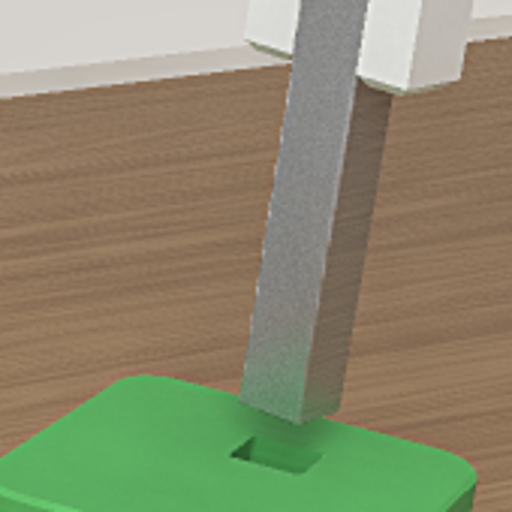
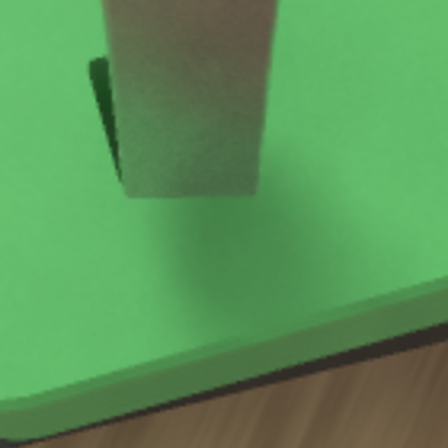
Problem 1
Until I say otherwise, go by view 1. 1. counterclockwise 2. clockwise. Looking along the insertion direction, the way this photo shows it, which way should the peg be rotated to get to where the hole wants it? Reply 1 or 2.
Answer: 1

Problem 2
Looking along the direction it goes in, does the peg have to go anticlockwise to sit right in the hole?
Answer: Yes

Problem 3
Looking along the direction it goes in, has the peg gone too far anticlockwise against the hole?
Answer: No

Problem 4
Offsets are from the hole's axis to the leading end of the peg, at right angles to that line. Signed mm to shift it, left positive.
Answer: 0.7 mm

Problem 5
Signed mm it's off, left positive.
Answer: -0.7 mm

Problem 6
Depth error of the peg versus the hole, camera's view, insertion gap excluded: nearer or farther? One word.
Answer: farther
